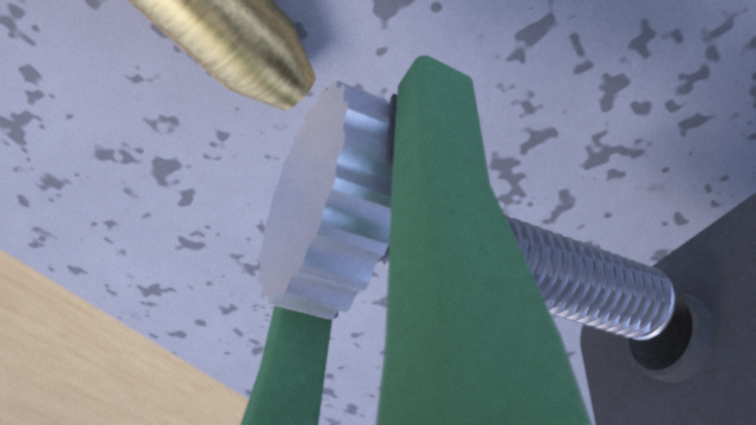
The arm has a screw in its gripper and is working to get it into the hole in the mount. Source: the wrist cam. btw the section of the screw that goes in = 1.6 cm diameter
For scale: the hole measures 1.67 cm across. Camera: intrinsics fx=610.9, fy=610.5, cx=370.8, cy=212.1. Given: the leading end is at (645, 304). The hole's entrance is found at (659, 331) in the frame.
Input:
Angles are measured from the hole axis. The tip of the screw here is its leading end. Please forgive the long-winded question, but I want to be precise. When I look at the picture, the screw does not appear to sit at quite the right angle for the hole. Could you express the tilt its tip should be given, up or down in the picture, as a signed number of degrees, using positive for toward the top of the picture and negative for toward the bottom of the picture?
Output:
-4°
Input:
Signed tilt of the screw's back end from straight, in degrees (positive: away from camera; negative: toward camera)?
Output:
-4°
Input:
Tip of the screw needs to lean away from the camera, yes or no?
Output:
No
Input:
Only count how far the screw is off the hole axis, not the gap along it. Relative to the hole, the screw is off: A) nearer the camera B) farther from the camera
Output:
B
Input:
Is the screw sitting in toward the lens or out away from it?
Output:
out
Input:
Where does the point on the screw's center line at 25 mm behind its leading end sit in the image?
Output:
(552, 273)
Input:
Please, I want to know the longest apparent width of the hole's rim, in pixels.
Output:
79
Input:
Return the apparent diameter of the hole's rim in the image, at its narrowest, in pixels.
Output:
61
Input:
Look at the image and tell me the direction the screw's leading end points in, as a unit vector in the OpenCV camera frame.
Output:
[0.89, 0.29, 0.35]
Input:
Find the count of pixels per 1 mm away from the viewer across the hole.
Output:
3.7
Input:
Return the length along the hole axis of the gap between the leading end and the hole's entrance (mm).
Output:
5.0
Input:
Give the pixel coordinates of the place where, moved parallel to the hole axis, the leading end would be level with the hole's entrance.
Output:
(663, 311)
